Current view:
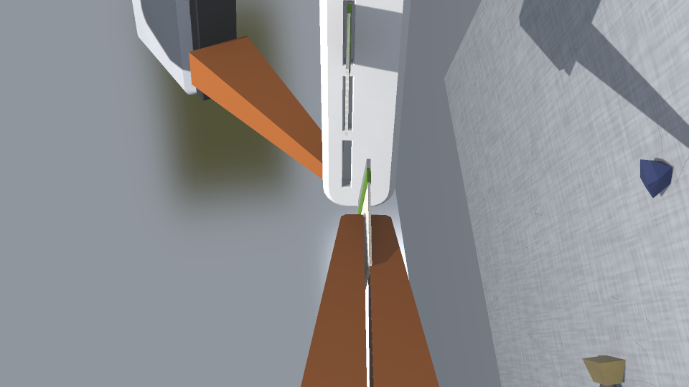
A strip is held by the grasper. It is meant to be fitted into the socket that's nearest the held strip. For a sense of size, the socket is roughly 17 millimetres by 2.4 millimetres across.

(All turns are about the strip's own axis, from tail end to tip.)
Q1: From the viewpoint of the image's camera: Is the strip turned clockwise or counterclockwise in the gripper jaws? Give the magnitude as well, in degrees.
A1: clockwise, 7.2°

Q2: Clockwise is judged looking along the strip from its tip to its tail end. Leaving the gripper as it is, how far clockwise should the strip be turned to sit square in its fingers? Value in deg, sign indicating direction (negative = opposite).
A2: 7.2

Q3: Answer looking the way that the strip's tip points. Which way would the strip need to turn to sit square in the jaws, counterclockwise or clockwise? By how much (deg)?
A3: counterclockwise, 7.2°
